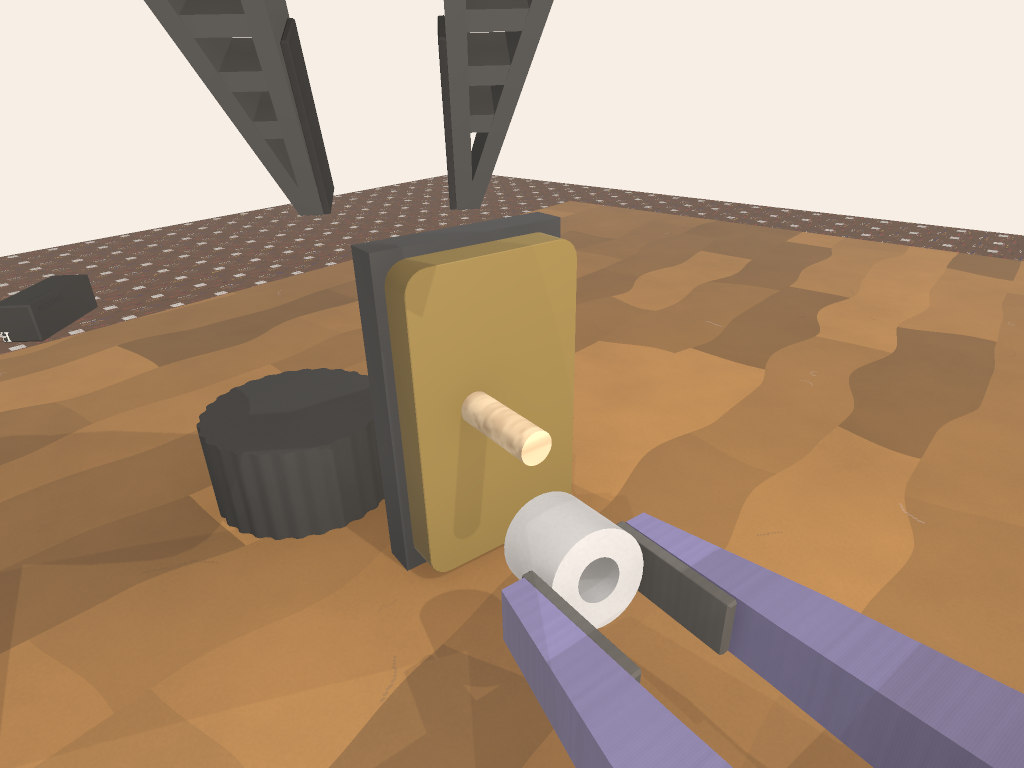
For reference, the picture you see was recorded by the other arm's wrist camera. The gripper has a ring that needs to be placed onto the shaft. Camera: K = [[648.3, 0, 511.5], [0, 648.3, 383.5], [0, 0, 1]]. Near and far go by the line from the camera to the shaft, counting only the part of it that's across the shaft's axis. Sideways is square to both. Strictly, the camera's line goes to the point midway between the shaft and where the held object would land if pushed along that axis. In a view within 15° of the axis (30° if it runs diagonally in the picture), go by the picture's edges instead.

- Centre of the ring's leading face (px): [547, 536]
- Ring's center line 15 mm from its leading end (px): [587, 570]
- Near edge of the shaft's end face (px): [526, 440]
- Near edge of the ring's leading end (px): [514, 514]
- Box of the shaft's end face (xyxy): [521, 430, 551, 465]
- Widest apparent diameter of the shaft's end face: 38 px
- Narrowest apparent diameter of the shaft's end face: 26 px
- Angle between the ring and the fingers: 13.1°
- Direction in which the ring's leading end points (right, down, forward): [-0.46, -0.22, 0.86]
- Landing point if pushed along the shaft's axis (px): [503, 501]
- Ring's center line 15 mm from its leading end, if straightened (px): [596, 577]

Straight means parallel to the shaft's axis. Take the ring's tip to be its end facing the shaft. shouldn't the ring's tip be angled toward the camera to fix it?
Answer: yes
